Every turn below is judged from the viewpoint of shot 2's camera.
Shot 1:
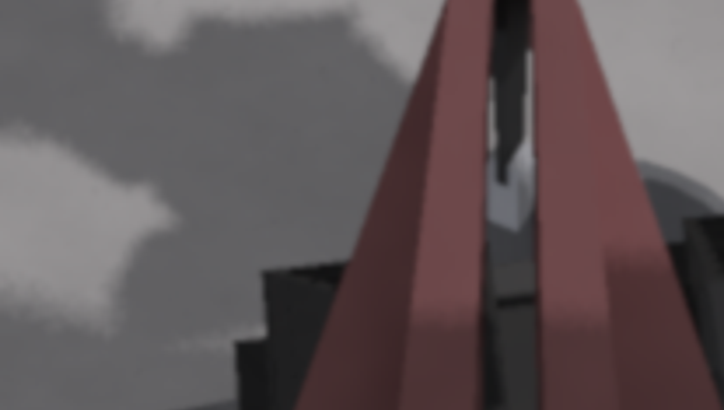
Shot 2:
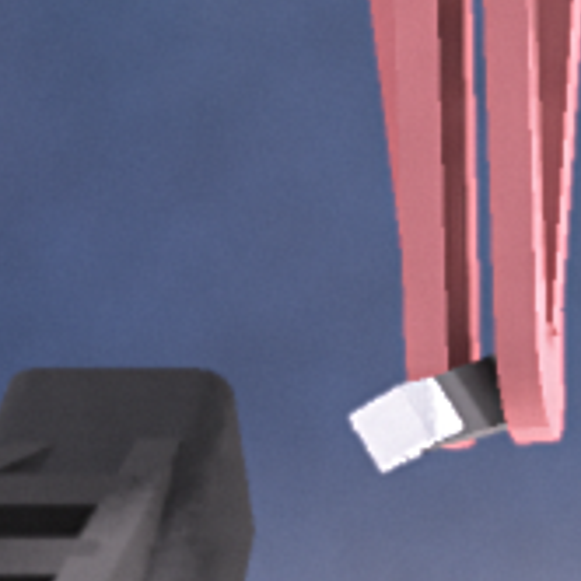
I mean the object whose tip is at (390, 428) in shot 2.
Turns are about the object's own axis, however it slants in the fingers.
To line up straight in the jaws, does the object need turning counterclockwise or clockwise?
clockwise
